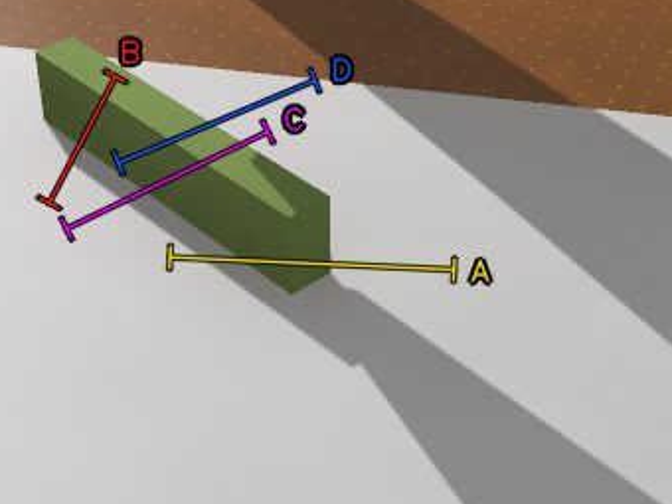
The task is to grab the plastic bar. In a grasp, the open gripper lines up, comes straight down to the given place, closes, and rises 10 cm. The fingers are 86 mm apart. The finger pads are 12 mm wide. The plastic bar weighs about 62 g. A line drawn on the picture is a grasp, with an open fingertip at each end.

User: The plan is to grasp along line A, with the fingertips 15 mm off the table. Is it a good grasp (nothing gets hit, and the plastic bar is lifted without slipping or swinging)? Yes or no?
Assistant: No
